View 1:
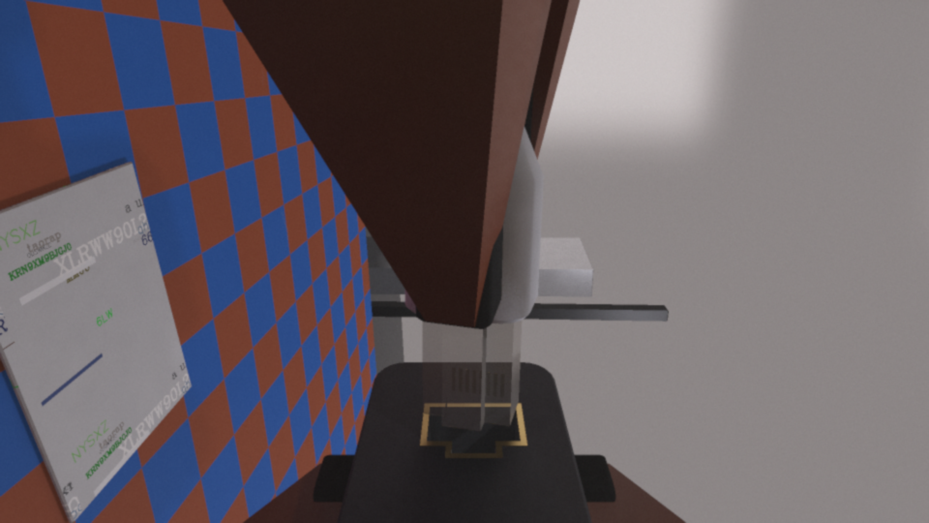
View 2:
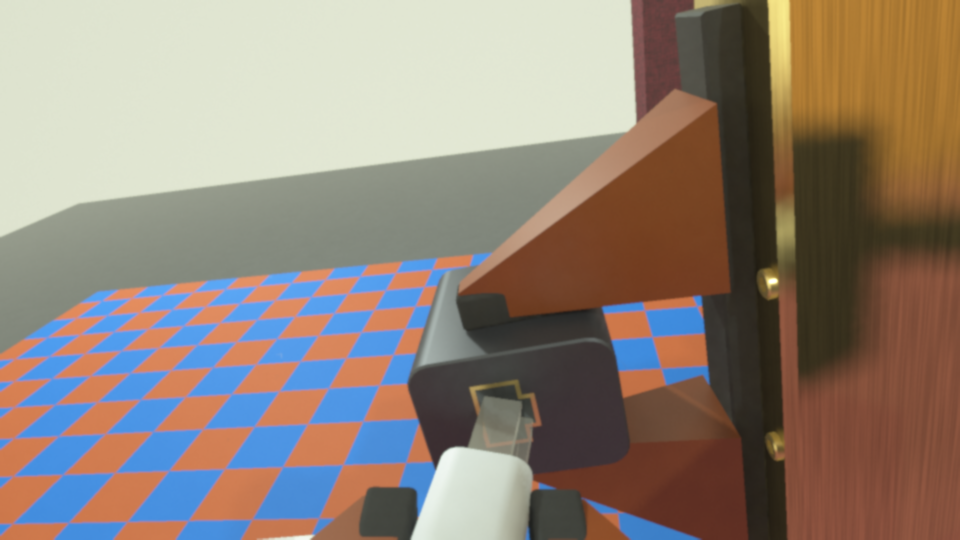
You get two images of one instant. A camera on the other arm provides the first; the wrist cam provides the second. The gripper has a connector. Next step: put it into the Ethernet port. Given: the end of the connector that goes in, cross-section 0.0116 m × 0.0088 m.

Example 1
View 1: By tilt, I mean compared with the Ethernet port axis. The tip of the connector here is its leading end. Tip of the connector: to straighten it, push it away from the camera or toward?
Away
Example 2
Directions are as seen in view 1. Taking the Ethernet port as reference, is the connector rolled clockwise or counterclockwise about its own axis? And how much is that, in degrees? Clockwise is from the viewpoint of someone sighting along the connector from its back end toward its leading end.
clockwise, 14.9°
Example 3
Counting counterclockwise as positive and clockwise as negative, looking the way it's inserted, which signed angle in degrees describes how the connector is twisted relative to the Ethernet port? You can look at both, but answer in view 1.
-14.9°
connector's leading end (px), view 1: [471, 408]
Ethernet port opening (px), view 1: [473, 423]
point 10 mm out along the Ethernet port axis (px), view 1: [473, 360]
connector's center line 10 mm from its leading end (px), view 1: [473, 339]
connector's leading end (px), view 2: [501, 424]
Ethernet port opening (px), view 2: [501, 414]
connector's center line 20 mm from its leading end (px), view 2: [479, 512]
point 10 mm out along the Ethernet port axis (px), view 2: [500, 452]
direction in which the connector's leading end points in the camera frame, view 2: [0.20, -0.41, 0.89]
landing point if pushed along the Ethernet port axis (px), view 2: [502, 415]
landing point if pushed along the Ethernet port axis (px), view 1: [471, 423]
